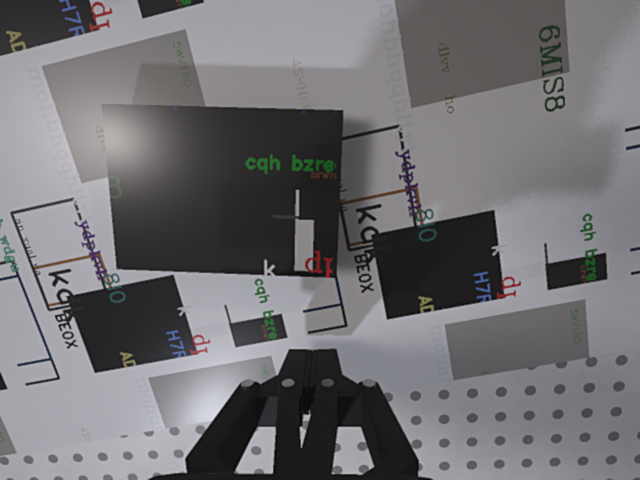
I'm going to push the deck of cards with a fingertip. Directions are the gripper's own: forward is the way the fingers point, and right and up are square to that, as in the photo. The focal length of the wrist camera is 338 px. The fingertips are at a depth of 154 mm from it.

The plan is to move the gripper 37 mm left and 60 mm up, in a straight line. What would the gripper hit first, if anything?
The deck of cards
